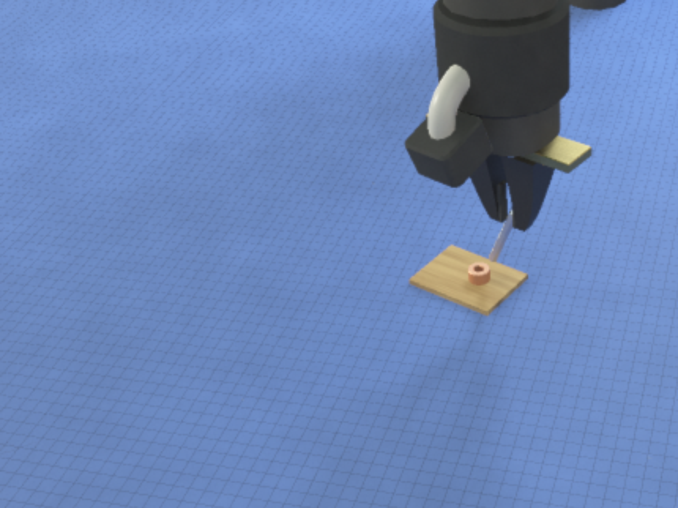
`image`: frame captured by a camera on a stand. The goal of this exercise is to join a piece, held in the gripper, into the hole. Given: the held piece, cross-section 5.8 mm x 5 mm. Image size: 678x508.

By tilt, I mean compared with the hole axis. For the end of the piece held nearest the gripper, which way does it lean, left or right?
right
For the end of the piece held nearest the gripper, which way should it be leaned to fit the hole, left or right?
left
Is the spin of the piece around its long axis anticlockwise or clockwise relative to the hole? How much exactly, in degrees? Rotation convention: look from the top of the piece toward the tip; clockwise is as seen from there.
Unclear from this view: probably between 57° clockwise and 8° anticlockwise. A closer look or another angle would help.
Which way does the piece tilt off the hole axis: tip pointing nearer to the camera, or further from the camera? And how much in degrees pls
14° further
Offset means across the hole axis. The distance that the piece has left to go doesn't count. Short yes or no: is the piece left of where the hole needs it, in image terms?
No
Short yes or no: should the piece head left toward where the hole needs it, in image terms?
Yes
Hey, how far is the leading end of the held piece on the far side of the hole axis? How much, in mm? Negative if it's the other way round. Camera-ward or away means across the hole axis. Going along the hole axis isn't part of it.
-1.2
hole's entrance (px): (478, 268)
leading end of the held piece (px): (492, 259)
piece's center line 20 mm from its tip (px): (502, 238)
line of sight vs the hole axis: 53°
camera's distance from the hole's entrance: 67.5 cm
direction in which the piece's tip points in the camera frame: [-0.30, 0.59, 0.75]
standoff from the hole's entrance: 7.5 mm
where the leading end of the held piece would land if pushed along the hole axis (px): (493, 268)
